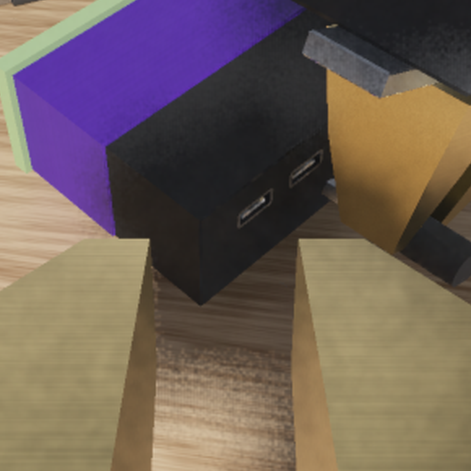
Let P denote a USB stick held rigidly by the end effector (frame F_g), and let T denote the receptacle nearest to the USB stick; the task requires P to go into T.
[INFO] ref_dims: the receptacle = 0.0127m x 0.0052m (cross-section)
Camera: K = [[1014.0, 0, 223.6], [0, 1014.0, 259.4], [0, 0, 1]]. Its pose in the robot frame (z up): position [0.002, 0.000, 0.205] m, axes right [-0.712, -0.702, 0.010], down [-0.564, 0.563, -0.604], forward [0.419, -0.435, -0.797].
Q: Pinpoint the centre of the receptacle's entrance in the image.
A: (305, 168)
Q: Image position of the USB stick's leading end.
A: (334, 183)
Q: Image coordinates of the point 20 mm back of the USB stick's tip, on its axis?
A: (389, 218)
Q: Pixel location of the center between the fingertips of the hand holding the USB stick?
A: (391, 228)
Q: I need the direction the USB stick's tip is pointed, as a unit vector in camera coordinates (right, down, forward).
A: [-0.73, -0.53, 0.44]
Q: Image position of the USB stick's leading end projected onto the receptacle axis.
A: (333, 188)
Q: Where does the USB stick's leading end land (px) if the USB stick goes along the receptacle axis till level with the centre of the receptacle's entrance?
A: (306, 163)
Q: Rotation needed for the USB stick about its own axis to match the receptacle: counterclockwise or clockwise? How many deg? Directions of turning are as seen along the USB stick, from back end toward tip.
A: 25° counterclockwise
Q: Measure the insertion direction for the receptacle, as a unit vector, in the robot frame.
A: [1.00, 0.00, 0.00]
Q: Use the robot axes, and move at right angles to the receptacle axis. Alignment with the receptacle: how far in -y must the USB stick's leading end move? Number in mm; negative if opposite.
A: -0.1
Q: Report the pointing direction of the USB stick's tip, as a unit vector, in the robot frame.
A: [1.00, 0.02, -0.04]
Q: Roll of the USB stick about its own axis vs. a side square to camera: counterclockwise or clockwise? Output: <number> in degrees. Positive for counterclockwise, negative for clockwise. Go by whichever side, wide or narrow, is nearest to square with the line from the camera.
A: 27
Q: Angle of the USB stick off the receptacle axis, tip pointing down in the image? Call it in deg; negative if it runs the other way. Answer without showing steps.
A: 2
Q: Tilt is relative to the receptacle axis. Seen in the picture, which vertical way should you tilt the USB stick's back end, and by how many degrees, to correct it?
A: Down, 2°
